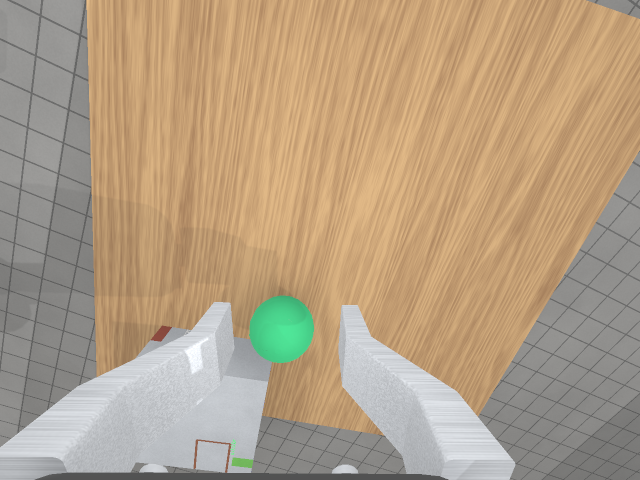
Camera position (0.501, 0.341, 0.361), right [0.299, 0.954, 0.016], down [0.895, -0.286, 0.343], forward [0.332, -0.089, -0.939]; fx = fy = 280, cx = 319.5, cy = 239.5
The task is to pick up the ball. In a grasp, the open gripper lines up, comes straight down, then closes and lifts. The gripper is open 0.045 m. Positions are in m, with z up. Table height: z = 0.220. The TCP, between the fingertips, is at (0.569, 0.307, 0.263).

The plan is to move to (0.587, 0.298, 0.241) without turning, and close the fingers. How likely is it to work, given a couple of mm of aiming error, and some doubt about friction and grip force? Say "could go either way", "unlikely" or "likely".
could go either way

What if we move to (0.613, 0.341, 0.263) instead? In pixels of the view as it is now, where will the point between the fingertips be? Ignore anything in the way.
(388, 384)

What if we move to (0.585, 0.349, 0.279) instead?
(403, 362)

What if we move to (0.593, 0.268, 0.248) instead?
(233, 367)

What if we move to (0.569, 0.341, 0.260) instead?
(362, 303)

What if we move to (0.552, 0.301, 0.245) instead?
(265, 278)

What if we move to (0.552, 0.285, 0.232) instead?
(241, 275)

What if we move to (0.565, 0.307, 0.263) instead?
(283, 320)
